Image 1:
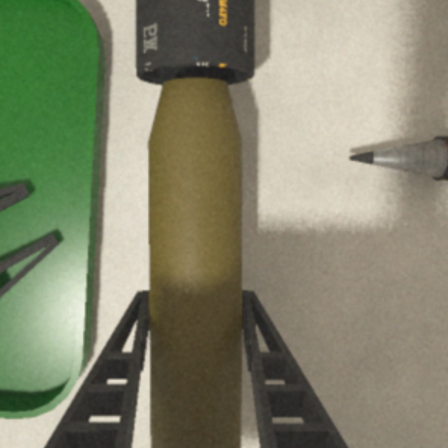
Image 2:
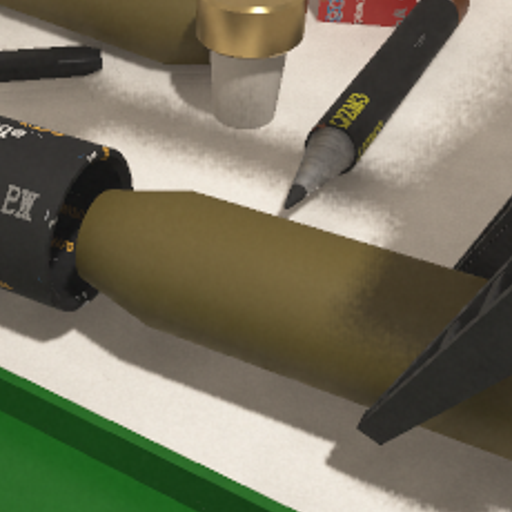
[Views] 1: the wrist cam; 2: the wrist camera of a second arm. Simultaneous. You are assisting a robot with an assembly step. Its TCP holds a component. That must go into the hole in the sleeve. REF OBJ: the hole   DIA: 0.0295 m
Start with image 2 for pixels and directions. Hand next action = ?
It's lined up and straight, so slide it straight in.
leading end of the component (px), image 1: (195, 84)
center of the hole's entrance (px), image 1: (195, 77)
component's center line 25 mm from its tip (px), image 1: (195, 168)
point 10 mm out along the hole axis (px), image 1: (195, 111)
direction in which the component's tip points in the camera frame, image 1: [0.00, -1.00, -0.06]
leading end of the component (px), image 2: (100, 235)
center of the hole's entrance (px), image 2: (92, 232)
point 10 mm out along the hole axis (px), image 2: (133, 246)
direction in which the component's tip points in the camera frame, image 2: [-0.87, -0.35, 0.36]
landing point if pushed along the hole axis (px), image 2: (92, 233)
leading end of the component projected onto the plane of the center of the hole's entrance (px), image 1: (195, 77)
